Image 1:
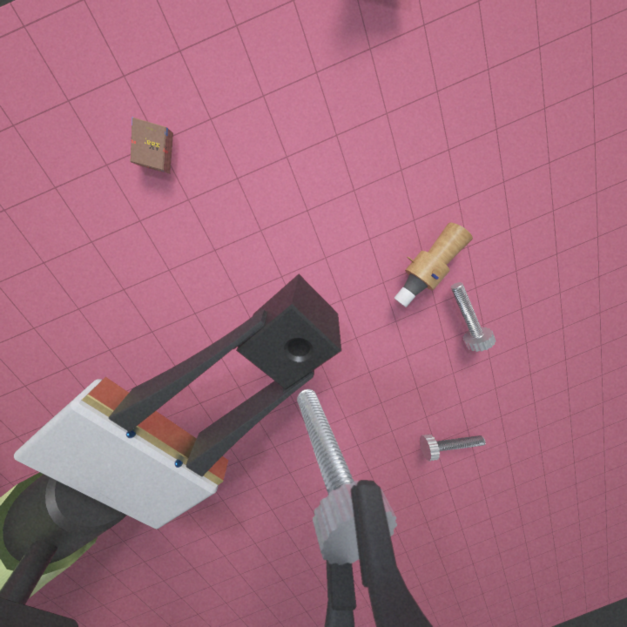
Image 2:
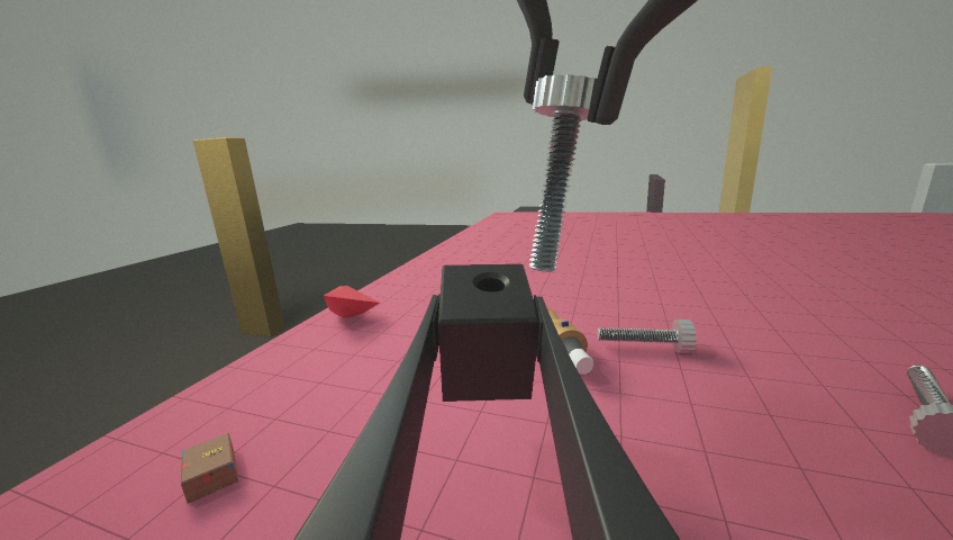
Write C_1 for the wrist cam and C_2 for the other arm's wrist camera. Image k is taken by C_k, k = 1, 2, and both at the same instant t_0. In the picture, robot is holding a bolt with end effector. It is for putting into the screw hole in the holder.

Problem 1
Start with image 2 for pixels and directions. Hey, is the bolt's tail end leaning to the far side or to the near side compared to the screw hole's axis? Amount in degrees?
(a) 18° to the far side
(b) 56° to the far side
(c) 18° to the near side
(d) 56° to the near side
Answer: a
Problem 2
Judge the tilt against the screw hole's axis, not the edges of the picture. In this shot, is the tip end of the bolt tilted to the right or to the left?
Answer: It's tilted to the left.
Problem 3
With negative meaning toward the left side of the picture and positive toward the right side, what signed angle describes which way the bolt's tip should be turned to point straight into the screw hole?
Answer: +5°
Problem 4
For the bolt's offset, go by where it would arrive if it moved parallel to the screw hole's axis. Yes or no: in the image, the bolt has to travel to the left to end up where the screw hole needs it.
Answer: Yes
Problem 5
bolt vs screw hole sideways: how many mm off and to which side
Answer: 19.2 mm, right
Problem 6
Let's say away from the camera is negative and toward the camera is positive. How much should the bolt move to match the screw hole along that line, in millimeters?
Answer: -7.3 mm
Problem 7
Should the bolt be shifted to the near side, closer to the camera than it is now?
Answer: No
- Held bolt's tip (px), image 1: (306, 396)
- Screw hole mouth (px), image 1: (298, 350)
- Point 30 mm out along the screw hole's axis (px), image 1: (292, 395)
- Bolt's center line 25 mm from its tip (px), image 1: (321, 436)
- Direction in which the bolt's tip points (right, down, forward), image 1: [-0.27, -0.38, 0.89]
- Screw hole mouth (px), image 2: (491, 281)
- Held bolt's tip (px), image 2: (542, 268)
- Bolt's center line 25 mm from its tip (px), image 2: (553, 200)
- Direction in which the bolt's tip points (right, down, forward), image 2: [-0.12, 0.97, 0.22]
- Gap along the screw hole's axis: 11.7 mm
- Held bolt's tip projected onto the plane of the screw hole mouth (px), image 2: (539, 295)
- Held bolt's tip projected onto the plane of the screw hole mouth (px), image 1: (307, 380)
